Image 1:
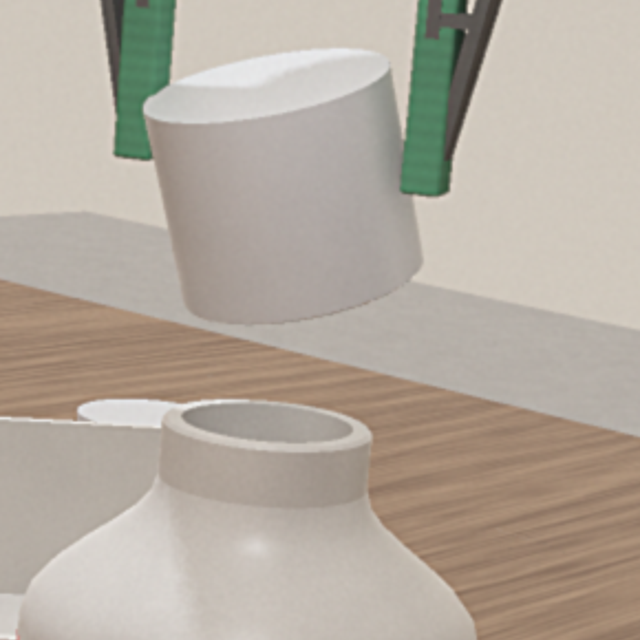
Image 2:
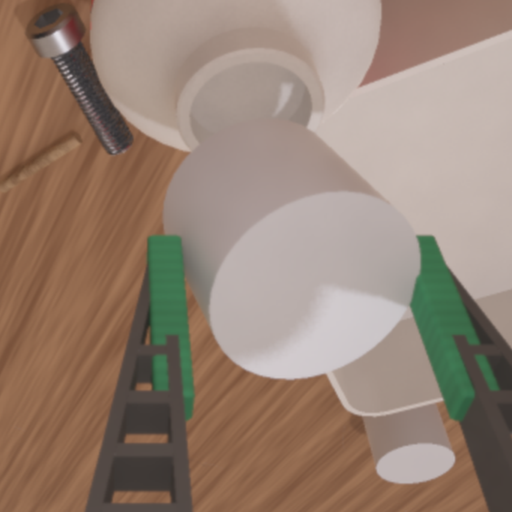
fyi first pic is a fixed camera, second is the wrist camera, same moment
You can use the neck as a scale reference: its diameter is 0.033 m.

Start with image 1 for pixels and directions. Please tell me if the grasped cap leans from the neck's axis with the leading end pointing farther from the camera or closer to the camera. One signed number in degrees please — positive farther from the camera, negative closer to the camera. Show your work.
If it were straight, the grasped cap would be seen about 81° from end-on
It's seen about 72° from end-on
Its tail end leans 81 - 72 = 9° closer to the camera, so its leading end points farther from the camera
Final answer: +9

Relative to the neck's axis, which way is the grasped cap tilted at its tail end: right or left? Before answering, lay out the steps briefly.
Leading end at [303, 280]
30 mm back along its center line: [268, 96]
If it were straight, that would be at [320, 89]
The difference has a component of 50.7 px left
At about 6.5 px/mm, that's 50.7 / 6.5 = 7.8 mm
Its tail end leans asin(7.8 / 30) = 15° that way, so its leading end points right
Final answer: Left

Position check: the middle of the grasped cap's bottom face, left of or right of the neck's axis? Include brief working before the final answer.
Leading end at [303, 280], neck at [267, 422]
Gap along the axis ≈ 21.9 mm
Pushed straight on, it lands at [291, 415]
Its miss has a component of 23.2 px right
Scale that way ≈ 6.36 px/mm
Offset = 23.2 / 6.36 = 3.6 mm
Final answer: Right

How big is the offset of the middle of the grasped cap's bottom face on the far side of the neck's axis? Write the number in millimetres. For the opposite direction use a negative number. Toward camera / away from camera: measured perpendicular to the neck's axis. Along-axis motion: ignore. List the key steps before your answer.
Image 1: leading end at [303, 280], neck at [267, 422]
Image 2: leading end at [252, 204], neck at [250, 114]
Let g be the gap along the axis, d the offset away from image 1's camera, and s the offset to the right in image 1
s ≈ 3.7 mm
In image 1 it looks 22.7 mm out along the axis: 0.98 g + 0.22 d = 22.7
In image 2 it looks 18.2 mm out along the axis: 0.6 g + 0.8 d + 0.02 s = 18.2
Solving: g = 21.7 mm, d = 6.4 mm
Final answer: +6.4

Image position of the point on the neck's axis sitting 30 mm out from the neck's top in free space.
[284, 232]

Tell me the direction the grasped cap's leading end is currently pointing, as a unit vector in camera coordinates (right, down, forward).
[0.17, 0.93, 0.33]

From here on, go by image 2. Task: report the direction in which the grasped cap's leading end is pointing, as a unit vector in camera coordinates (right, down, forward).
[-0.20, -0.46, 0.86]

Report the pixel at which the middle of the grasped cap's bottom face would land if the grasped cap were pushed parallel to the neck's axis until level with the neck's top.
[240, 139]

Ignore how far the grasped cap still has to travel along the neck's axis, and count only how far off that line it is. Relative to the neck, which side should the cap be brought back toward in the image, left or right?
Right

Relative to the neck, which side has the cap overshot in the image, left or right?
Left
